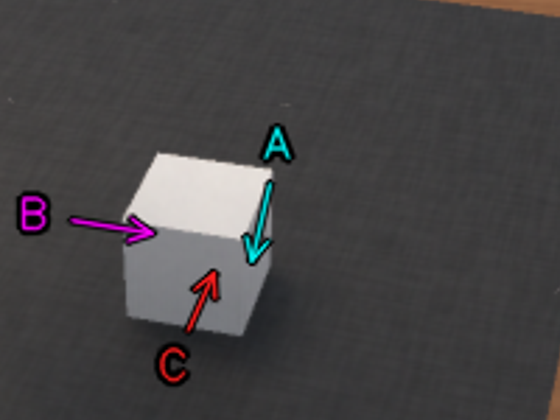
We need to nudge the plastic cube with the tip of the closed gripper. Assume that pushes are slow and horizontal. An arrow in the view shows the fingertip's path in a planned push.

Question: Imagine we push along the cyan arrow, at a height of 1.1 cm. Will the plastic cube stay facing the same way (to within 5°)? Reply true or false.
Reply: false
